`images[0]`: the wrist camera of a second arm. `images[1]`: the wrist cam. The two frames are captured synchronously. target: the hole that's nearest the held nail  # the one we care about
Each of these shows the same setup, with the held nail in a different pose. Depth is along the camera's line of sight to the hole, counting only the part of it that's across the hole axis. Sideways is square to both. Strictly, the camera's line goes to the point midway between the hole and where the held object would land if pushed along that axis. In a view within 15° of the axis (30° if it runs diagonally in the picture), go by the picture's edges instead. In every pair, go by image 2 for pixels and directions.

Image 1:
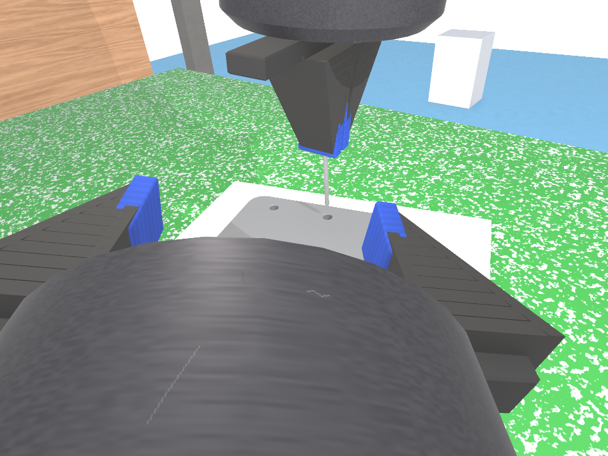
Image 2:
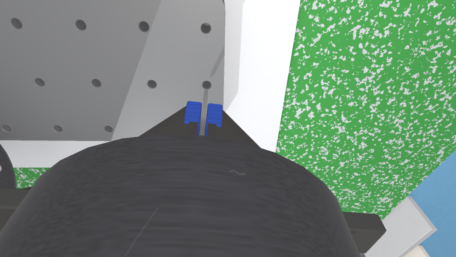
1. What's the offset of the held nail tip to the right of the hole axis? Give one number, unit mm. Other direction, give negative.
0
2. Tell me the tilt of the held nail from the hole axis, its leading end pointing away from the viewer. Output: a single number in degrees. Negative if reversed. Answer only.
0
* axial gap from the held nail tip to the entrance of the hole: 4 mm

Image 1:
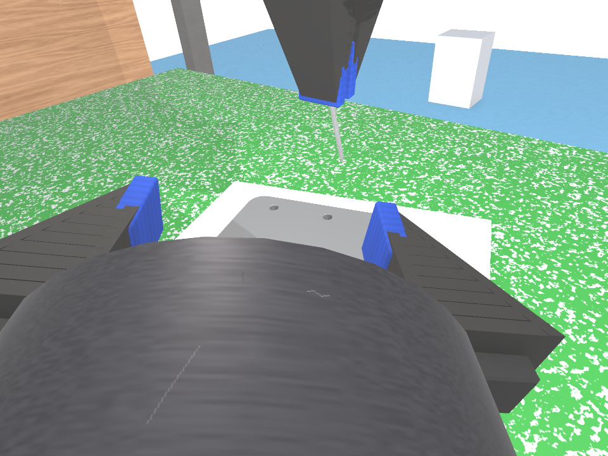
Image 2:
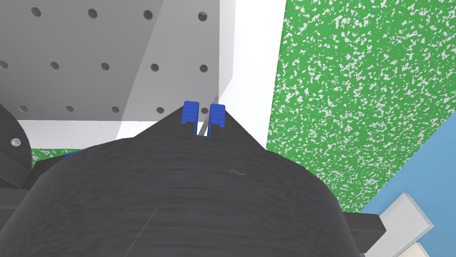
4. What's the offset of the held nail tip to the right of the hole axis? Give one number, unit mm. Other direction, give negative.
9
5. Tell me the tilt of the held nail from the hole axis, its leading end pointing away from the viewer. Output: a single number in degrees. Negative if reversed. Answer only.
6
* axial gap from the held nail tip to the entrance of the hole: 26 mm

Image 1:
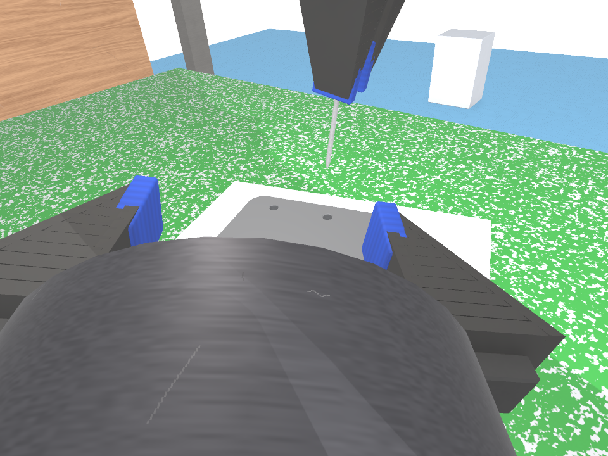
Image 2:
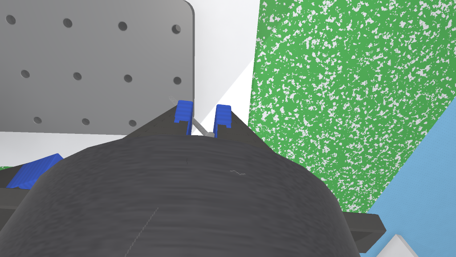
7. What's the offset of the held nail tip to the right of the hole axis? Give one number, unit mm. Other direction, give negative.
0
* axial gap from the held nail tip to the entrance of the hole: 27 mm

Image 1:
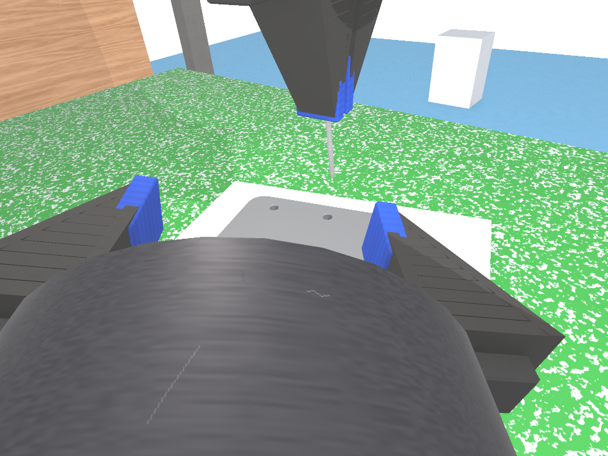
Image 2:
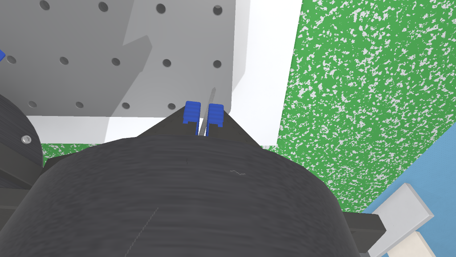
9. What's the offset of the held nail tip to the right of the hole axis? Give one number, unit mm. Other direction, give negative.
-1
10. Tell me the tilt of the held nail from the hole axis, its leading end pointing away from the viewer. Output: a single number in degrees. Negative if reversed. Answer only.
0
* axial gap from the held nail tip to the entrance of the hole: 23 mm

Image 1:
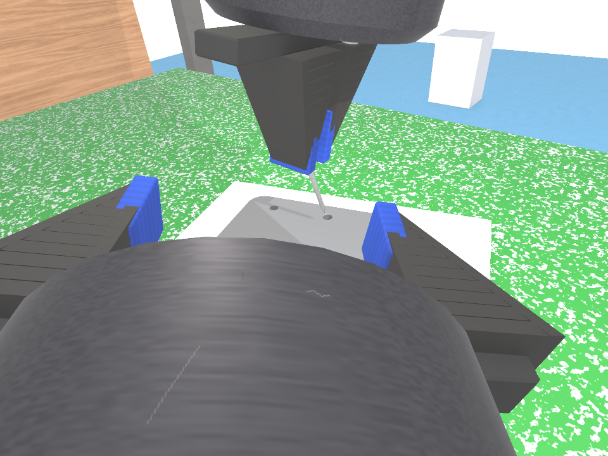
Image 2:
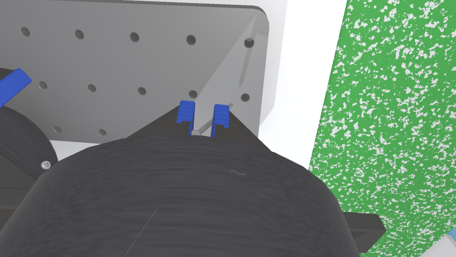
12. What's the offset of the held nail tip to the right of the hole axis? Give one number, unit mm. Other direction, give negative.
-6
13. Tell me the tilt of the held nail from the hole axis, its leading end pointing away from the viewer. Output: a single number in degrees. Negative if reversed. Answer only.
8
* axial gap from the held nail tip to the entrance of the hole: 7 mm

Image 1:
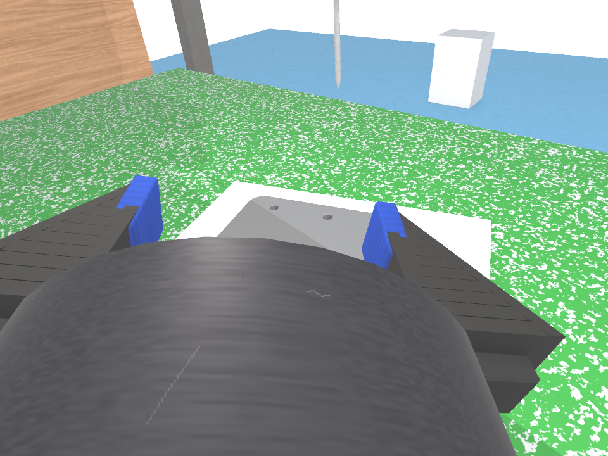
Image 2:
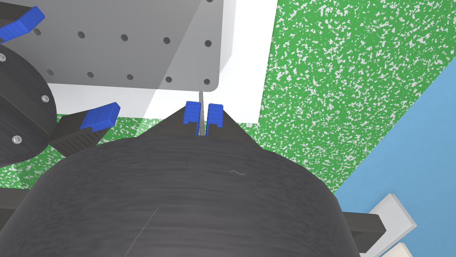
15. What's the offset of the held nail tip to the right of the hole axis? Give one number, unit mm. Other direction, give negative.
-1
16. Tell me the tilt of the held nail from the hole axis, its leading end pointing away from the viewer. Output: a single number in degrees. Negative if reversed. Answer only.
2
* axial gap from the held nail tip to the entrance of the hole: 64 mm
